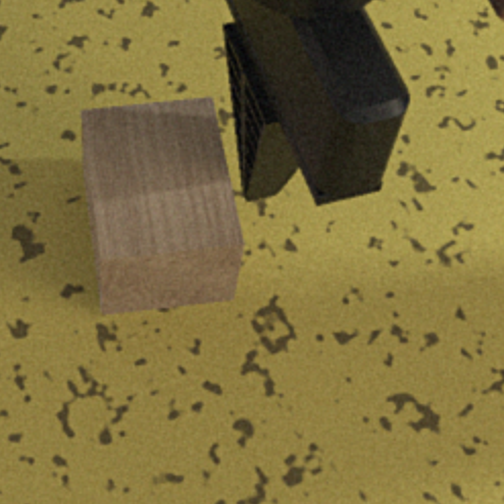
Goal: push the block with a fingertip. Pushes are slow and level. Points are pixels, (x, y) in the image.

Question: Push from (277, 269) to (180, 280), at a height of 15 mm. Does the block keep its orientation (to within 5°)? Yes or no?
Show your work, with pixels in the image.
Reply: In the image, it goes mostly left.
The center of mass is at (157, 205). Projected to the push's height, it's at (156, 216).
The push's line passes below the center of mass.
Pushing left, below the center of mass, turns it clockwise.
Answer: No
